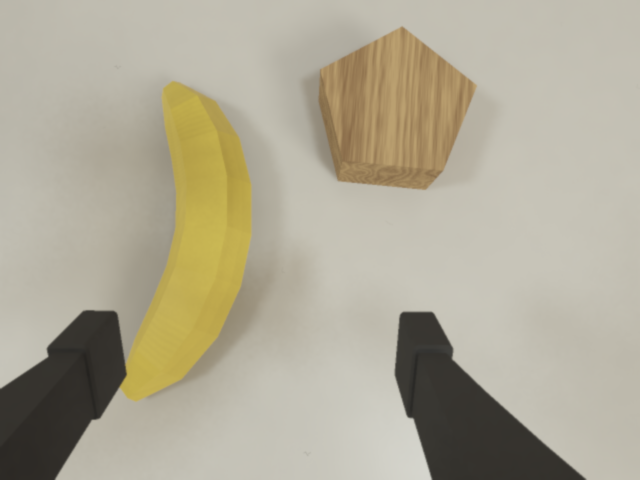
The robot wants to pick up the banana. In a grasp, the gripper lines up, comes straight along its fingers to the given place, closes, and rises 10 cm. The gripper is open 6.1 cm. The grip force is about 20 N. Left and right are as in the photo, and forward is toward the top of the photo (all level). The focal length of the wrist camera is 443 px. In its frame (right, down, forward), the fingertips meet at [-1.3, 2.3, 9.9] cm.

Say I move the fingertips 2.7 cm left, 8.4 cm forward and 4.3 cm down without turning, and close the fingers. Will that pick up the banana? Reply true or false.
false
